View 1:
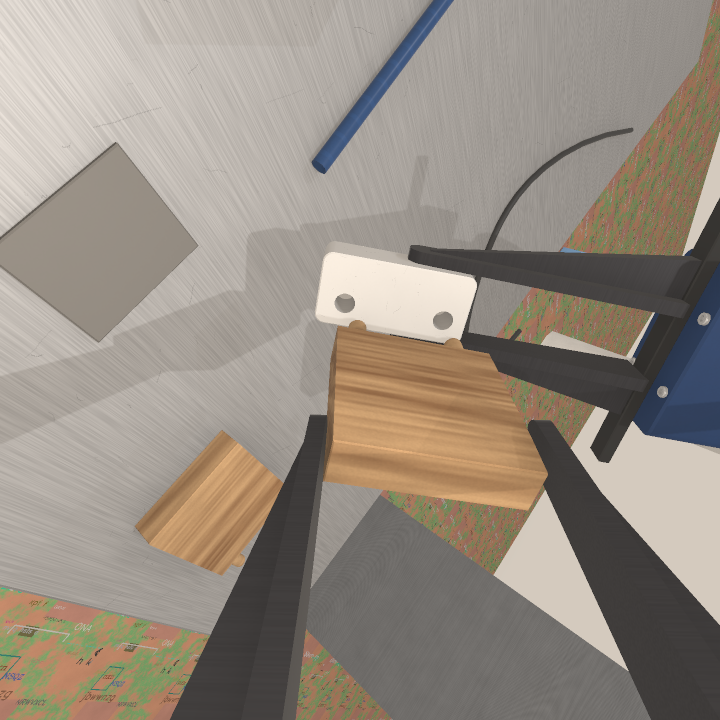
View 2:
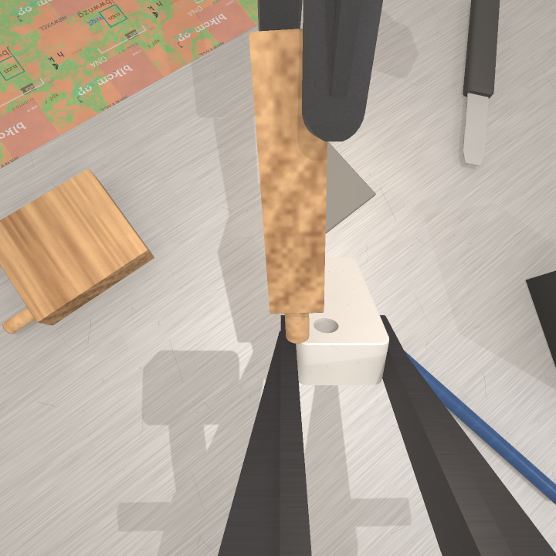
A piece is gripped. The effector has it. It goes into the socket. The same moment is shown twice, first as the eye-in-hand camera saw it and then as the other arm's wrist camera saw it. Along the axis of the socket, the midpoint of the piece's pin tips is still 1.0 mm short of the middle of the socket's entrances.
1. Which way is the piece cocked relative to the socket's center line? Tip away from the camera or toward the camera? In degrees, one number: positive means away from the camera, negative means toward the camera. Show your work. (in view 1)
If it were straight, the piece would be seen about 26° from end-on
It's seen about 29° from end-on
Its rear end leans 29 - 26 = 3° away from the camera, so its tip points toward the camera
=> -3
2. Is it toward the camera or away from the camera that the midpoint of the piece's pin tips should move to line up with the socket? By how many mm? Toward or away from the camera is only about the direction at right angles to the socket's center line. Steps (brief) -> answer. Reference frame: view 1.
View 1: tip at (405, 336), socket at (394, 312)
View 2: tip at (296, 300), socket at (319, 293)
Let g be the gap along the axis, d the offset away from view 1's camera, and s the offset to the right in view 1
s ≈ 2.6 mm
In view 1 it looks 10.5 mm out along the axis: 0.38 g + 0.92 d - 0.02 s = 10.5
In view 2 it looks -3.2 mm out along the axis: 0.85 g - 0.26 d - 0.45 s = -3.2
Solving: g = 1.0 mm, d = 11.1 mm
=> 11.1 mm toward
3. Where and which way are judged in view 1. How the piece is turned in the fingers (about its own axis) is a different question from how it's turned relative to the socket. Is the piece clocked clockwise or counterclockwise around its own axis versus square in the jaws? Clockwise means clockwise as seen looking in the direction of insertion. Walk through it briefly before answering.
Across its tip, its midline runs from (348, 325) to (460, 346)
Square in the fingers, that would run from (347, 335) to (462, 336)
So it's rolled about 11° clockwise
=> Clockwise
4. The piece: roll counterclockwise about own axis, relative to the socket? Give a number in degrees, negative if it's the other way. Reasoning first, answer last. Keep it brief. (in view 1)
Across its tip, its midline runs from (348, 325) to (460, 346)
Matched to the socket, that would run from (348, 327) to (460, 345)
So it's rolled about 2° clockwise
=> -2
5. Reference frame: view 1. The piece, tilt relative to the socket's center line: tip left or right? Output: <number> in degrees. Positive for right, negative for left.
-1
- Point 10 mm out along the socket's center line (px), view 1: (396, 322)
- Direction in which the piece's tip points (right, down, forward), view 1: [-0.02, -0.51, 0.86]
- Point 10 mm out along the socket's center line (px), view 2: (321, 270)
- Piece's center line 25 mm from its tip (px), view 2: (294, 237)
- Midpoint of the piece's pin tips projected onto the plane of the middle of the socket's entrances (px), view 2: (296, 302)
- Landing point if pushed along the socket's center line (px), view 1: (405, 335)
